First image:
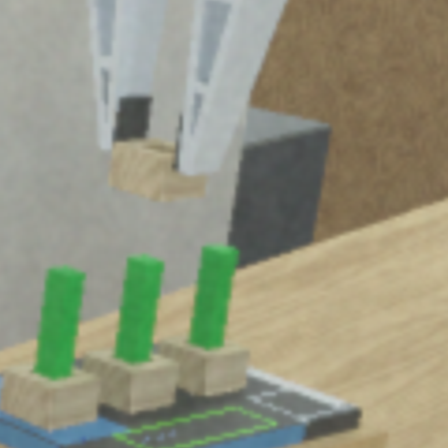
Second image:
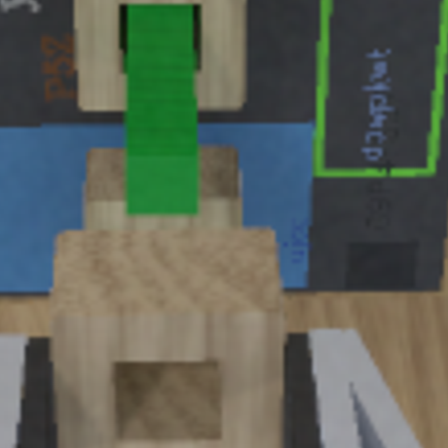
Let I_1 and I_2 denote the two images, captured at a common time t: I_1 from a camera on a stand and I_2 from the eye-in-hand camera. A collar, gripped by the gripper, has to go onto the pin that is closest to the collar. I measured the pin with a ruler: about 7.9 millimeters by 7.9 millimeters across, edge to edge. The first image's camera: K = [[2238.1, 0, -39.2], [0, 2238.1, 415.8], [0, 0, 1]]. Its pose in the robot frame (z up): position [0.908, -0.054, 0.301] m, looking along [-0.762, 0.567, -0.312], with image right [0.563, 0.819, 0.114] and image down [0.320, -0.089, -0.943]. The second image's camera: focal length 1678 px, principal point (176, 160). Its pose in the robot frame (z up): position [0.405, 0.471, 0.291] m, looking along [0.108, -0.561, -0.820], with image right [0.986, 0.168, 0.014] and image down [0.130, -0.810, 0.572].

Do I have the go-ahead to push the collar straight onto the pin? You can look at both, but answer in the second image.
Yes. It's lined up and straight, so slide it straight on.
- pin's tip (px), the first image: (146, 258)
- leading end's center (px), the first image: (156, 191)
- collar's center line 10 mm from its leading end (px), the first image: (161, 157)
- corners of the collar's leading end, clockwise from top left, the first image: (106, 185), (152, 180), (205, 197), (159, 202)
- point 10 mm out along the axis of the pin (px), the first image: (151, 225)
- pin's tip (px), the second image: (162, 185)
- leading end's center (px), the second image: (166, 312)
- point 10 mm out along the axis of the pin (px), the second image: (162, 242)
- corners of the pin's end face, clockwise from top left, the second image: (124, 156), (198, 155), (198, 214), (126, 215)
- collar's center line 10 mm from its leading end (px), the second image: (168, 381)
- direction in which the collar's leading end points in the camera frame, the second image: [-0.02, -0.57, 0.82]
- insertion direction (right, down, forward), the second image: [-0.01, -0.57, 0.82]
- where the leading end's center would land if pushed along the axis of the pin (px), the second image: (164, 188)
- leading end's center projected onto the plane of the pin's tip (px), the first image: (146, 259)
